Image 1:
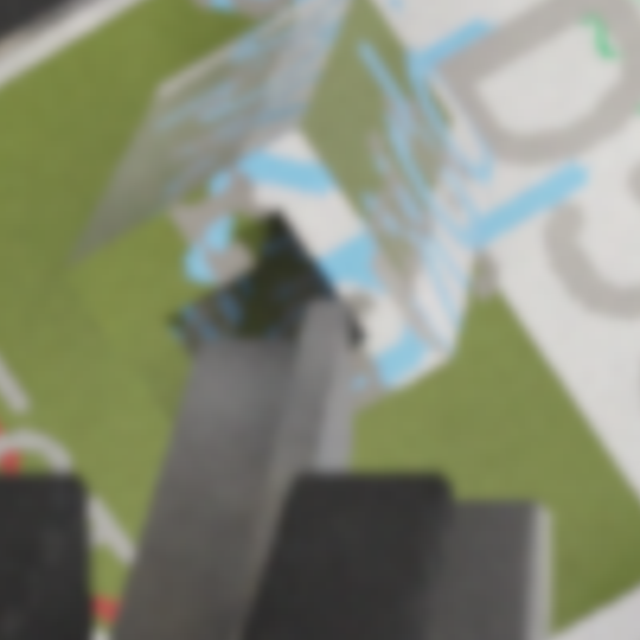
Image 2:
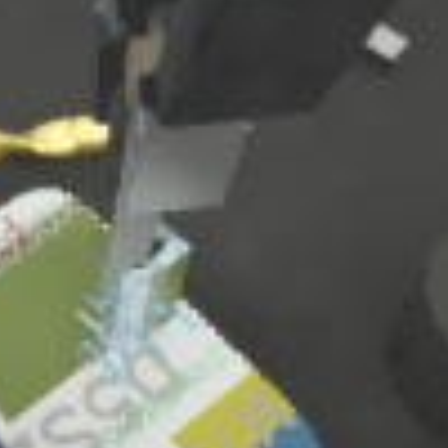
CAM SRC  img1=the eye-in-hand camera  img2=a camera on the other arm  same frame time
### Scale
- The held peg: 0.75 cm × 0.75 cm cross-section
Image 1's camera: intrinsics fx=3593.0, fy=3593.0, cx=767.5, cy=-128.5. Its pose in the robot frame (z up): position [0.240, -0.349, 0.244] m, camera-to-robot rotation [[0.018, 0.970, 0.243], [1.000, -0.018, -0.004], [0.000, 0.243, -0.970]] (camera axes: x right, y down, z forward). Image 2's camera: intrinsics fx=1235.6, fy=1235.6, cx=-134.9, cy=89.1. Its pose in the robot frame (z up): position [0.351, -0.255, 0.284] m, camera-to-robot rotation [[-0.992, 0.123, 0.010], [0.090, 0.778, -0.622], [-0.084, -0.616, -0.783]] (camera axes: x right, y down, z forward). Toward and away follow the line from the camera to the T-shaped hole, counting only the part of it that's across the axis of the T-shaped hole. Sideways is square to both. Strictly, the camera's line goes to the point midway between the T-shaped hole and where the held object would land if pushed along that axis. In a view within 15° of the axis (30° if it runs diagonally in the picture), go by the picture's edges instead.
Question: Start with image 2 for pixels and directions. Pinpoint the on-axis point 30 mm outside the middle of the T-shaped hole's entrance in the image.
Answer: (153, 154)
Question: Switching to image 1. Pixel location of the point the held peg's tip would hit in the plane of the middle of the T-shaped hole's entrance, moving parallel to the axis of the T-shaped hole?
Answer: (277, 369)
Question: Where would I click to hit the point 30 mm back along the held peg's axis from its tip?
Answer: (214, 622)
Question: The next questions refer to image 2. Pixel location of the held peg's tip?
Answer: (123, 248)
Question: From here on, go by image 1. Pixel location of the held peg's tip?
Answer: (276, 372)
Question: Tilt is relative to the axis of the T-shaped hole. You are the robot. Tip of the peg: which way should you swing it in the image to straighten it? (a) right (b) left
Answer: a
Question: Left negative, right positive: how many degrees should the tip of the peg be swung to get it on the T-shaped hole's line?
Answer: 2°
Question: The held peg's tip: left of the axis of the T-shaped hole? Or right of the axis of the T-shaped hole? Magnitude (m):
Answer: right, 0.002 m
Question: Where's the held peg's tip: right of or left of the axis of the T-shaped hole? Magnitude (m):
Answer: right, 0.002 m
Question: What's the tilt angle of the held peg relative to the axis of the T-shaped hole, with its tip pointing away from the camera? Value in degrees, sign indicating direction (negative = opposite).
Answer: +2
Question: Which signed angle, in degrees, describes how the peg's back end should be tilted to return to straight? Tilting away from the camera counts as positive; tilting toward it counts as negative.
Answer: +2°
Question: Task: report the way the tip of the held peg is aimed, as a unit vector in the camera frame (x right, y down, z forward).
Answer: [-0.05, -0.22, 0.98]
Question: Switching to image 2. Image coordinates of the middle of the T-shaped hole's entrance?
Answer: (137, 243)
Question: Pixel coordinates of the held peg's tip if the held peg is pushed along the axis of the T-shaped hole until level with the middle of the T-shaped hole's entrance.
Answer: (123, 249)
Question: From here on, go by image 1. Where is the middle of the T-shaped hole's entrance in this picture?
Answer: (257, 313)
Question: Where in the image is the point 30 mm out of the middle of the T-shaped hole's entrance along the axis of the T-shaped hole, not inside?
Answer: (159, 571)
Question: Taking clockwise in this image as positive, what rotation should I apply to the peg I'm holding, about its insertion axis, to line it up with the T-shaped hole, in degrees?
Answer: -32°
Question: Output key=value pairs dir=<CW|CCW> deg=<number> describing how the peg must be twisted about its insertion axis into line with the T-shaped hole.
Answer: dir=CCW deg=32
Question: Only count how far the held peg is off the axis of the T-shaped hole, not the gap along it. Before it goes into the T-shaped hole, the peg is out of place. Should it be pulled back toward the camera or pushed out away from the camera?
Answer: Pulled back
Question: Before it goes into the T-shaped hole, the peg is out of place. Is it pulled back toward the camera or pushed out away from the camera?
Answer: Pushed out
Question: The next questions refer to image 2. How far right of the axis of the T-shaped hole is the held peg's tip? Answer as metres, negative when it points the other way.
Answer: -0.003
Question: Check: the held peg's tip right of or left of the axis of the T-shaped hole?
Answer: left
